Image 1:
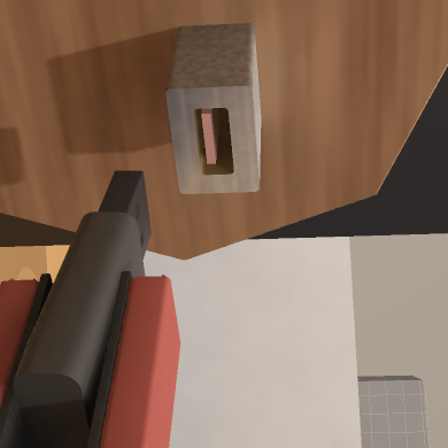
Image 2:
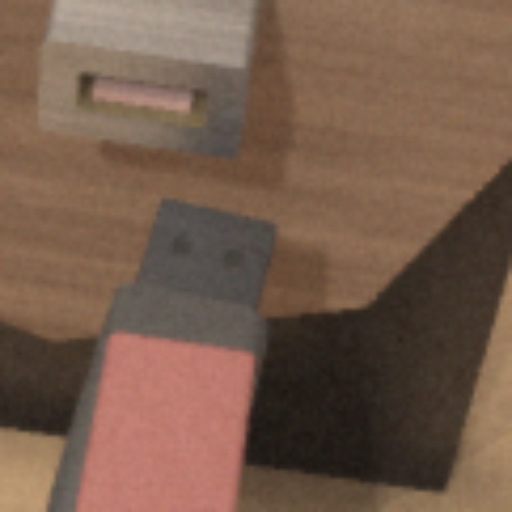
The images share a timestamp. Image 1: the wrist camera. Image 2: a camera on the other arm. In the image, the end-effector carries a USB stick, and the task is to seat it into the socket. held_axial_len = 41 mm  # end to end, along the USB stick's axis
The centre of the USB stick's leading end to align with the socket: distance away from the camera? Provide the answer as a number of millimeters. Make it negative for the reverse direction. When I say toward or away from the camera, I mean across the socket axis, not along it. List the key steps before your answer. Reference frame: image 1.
Image 1: tip at [133, 202], socket at [214, 142]
Image 2: tip at [218, 222], socket at [141, 100]
Let g be the gap along the axis, d the offset away from image 1's camera, and s the offset to the right in image 1
s ≈ -10.8 mm
In image 1 it looks 10.3 mm out along the axis: 0.62 g + 0.78 d + 0.05 s = 10.3
In image 2 it looks 10.0 mm across the axis (right is positive): 0.99 d + 0.16 s = 10.0
Solving: g = 2.6 mm, d = 11.8 mm
Answer: -11.8

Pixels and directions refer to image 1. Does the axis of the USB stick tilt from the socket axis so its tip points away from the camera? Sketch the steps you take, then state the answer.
Tip at [133, 202]
30 mm back along its center line: [80, 349]
If it were straight, that would be at [100, 366]
The difference has a component of 13.2 px toward the camera
At about 5.26 px/mm, that's 13.2 / 5.26 = 2.5 mm
Its rear end leans asin(2.5 / 30) = 5° that way, so its tip points away from the camera
Answer: Yes

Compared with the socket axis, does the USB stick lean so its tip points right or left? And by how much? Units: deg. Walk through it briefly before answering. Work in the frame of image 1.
Tip at [133, 202]
30 mm back along its center line: [80, 349]
If it were straight, that would be at [100, 366]
The difference has a component of 21.8 px left
At about 8.11 px/mm, that's 21.8 / 8.11 = 2.7 mm
Its rear end leans asin(2.7 / 30) = 5° that way, so its tip points right
Answer: Right, 5°
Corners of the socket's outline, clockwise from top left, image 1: [193, 109], [228, 107], [234, 174], [201, 175]
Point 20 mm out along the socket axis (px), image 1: [205, 237]
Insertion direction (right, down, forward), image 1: [0.02, -0.52, 0.85]
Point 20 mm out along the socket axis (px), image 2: [110, 255]
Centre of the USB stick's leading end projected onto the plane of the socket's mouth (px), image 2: [221, 203]
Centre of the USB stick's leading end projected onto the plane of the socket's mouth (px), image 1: [135, 191]

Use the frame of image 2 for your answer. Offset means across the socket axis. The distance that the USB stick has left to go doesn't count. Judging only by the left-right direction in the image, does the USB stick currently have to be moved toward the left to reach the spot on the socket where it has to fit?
Yes

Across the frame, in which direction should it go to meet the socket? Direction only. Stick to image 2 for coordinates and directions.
left

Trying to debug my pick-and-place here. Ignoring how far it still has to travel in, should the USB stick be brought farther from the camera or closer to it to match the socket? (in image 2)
Closer

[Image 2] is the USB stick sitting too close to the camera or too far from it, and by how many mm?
too far from the camera, 12.8 mm
